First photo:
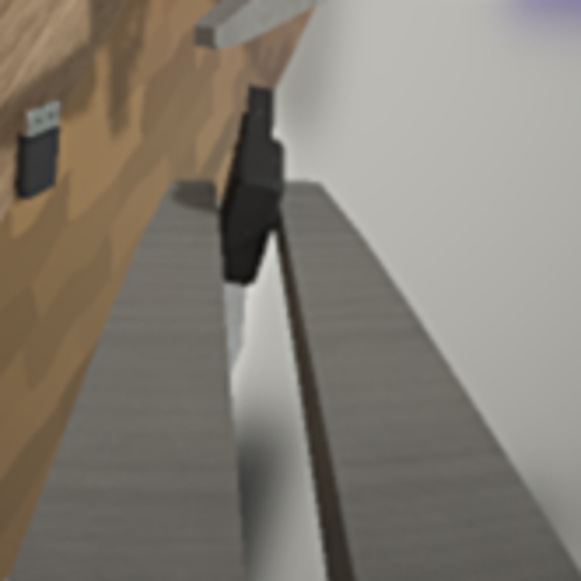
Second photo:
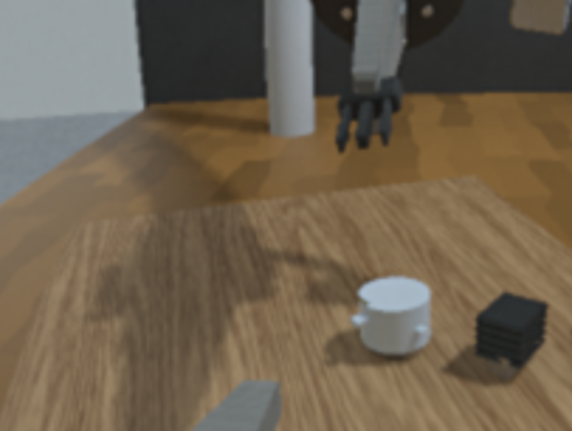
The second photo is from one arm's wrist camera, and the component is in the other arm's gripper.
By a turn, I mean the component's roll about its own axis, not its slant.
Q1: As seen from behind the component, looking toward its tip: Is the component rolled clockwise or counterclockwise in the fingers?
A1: clockwise

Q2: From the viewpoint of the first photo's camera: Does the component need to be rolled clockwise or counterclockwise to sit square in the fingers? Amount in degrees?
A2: 10° counterclockwise

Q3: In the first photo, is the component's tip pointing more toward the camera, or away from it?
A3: away

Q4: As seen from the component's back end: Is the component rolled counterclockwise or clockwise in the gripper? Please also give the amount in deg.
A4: 10° clockwise

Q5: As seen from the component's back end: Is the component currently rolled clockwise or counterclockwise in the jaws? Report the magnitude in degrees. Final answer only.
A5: 10° clockwise
